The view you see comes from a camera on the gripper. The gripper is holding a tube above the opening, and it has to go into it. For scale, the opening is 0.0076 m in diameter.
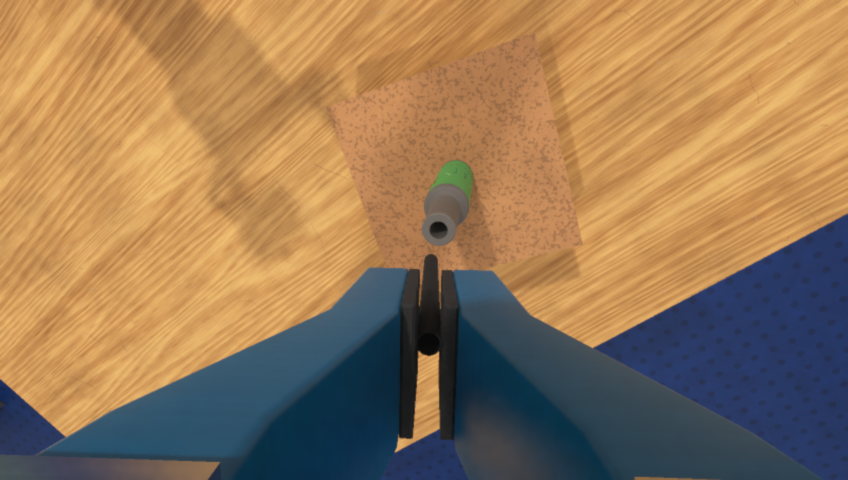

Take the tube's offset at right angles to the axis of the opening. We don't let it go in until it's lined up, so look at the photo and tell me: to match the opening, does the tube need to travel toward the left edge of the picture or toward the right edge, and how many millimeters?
Toward the left edge, 1 mm
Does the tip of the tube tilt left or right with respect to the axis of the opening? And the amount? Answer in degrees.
Left, 3°
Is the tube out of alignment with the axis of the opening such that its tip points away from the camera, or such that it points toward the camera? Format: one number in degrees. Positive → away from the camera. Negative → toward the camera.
11
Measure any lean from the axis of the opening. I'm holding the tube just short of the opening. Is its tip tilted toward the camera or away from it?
Away from the camera.
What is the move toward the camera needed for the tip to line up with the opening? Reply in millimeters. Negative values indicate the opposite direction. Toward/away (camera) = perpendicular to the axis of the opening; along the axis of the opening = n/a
2
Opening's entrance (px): [438, 230]
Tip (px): [431, 260]
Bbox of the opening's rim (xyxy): [429, 221, 447, 238]
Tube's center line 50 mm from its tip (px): [429, 305]
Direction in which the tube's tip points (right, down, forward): [0.02, -0.17, 0.99]
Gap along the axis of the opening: 27 mm
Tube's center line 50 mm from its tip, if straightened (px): [406, 337]
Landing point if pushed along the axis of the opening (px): [438, 236]
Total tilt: 12°
